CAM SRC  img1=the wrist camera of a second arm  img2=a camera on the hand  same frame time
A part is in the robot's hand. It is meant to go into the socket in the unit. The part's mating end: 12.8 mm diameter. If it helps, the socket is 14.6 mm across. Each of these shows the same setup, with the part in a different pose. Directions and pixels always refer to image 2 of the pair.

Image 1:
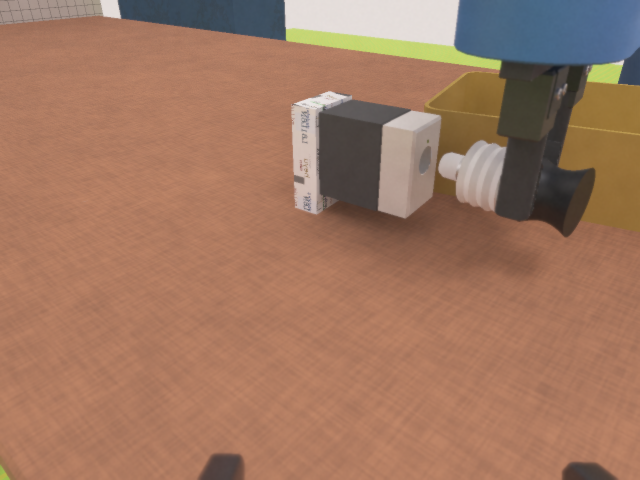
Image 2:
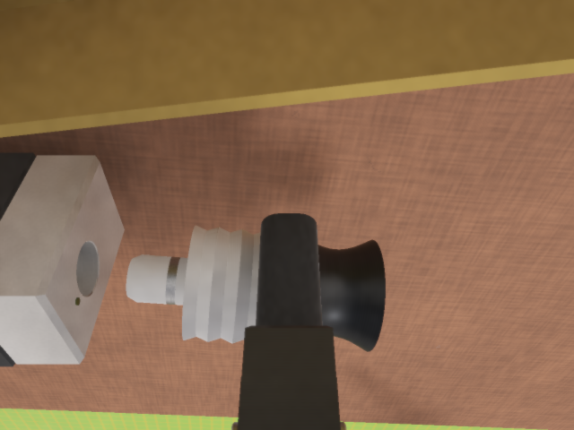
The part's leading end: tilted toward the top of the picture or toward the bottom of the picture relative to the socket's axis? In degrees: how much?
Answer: up, 4.2°

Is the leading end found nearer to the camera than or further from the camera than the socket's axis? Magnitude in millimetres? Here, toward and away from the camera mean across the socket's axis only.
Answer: further, 1.0 mm
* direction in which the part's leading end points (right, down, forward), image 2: [-0.99, -0.09, -0.10]
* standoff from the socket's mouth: 11.1 mm

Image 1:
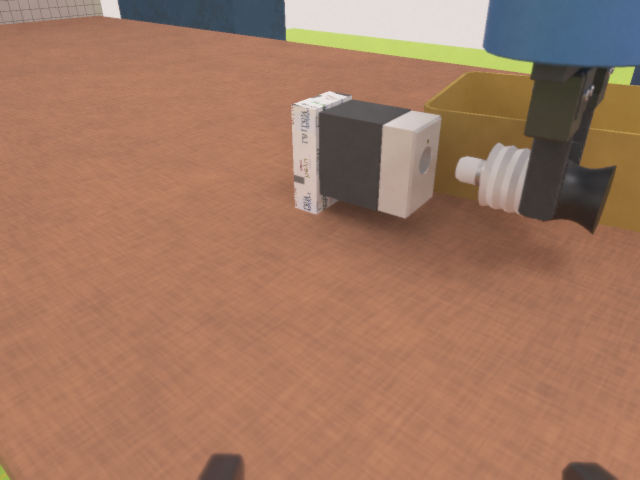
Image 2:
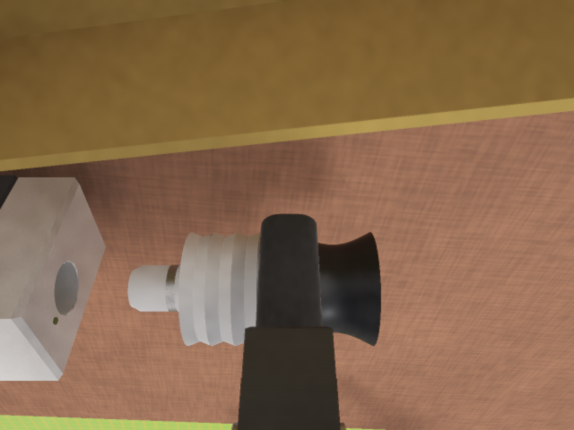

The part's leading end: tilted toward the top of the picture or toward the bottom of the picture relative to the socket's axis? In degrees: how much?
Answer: 0.0°

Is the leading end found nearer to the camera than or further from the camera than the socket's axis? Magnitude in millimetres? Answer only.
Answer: 0.0 mm
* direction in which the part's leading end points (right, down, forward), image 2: [-1.00, 0.00, 0.00]
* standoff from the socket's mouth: 18.6 mm

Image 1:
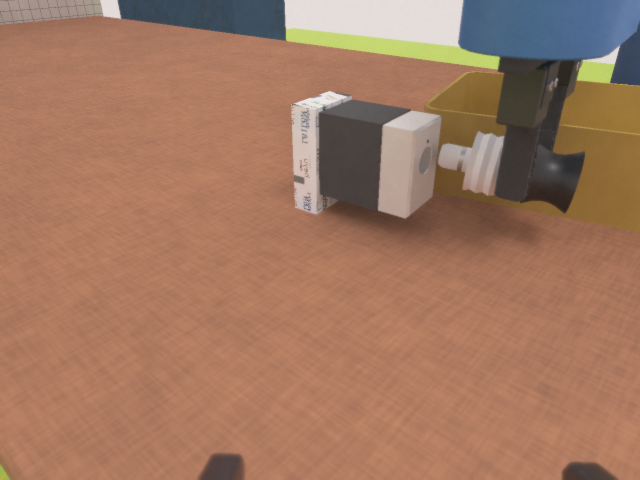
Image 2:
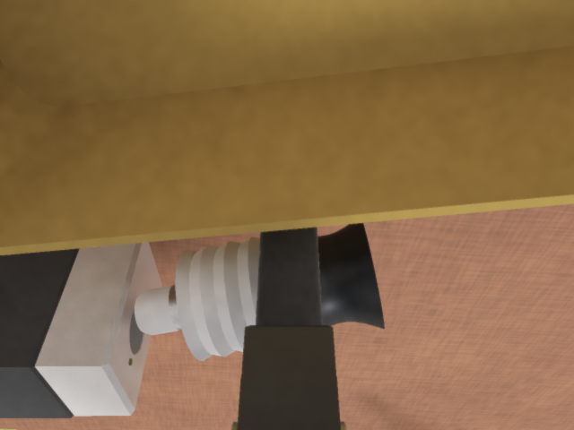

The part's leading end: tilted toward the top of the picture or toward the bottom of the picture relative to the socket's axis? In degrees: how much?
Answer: down, 9.7°

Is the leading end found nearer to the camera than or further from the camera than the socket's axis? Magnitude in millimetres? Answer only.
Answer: nearer, 9.2 mm
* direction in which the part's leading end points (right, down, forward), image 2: [-0.98, 0.20, 0.09]
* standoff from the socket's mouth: 3.9 mm
